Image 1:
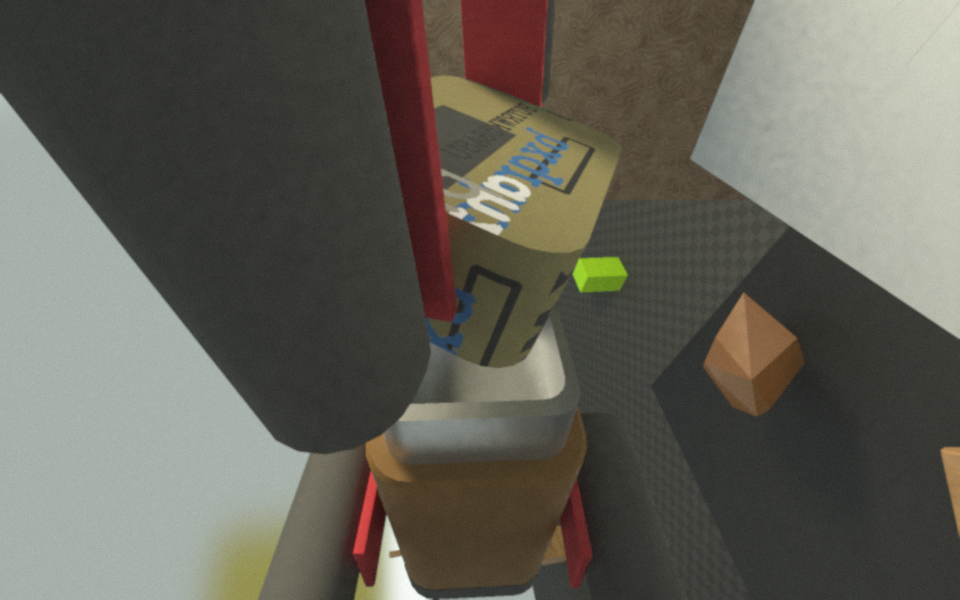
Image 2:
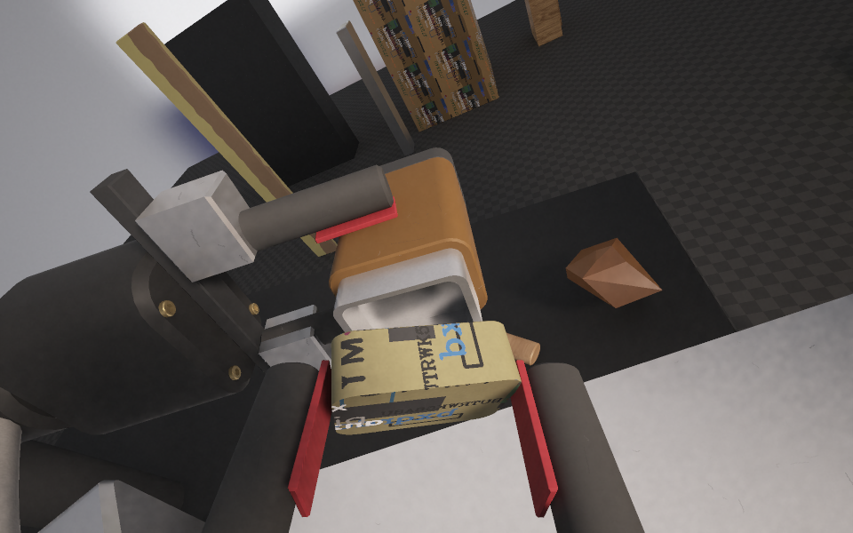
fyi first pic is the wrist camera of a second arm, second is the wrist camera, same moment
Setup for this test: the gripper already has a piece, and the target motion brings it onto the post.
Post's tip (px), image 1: (472, 307)
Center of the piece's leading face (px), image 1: (462, 236)
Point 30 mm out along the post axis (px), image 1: (474, 91)
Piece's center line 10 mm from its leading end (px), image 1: (483, 166)
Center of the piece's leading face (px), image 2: (416, 352)
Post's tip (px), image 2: (410, 322)
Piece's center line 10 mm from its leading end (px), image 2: (422, 392)
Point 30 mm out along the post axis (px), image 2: (411, 431)
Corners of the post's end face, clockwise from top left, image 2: (327, 309), (464, 271), (486, 334), (367, 362)
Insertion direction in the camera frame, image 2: [-0.03, -0.64, 0.77]
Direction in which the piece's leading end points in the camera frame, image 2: [-0.15, -0.79, 0.60]
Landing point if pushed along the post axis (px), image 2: (415, 317)
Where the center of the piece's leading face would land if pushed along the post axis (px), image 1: (463, 298)

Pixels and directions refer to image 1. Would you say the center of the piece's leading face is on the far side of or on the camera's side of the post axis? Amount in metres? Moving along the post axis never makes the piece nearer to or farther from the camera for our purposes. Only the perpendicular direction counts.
Far side, 0.0018 m

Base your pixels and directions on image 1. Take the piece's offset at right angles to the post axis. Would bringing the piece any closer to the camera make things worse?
No

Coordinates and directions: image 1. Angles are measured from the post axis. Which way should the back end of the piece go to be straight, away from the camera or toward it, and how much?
Toward the camera, 3 degrees.

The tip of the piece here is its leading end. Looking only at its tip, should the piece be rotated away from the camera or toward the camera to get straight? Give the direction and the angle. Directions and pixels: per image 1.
Away from the camera, 3°

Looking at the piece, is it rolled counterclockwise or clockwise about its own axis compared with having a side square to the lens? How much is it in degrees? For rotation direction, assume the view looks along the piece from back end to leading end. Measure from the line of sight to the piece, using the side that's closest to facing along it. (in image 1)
Clockwise, 15°

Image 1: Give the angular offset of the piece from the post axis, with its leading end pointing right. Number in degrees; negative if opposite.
-15

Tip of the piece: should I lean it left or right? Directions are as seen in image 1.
Right.

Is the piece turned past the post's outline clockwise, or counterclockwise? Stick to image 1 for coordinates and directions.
clockwise

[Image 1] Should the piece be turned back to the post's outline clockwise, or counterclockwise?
counterclockwise

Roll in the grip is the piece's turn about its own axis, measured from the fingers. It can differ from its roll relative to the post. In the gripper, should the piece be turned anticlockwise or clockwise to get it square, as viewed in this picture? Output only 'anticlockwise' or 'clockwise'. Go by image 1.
anticlockwise

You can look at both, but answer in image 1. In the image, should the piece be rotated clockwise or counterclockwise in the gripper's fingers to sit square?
counterclockwise
